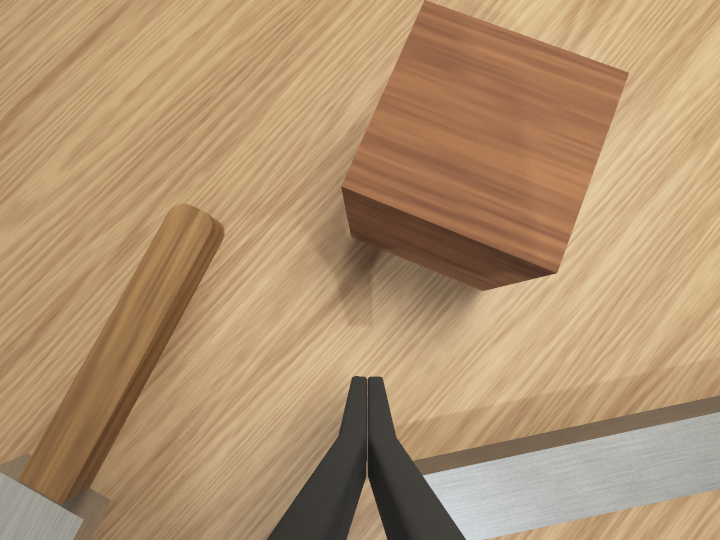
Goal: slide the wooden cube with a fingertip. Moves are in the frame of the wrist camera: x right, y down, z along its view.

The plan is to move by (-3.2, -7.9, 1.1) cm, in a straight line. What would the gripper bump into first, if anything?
Nothing
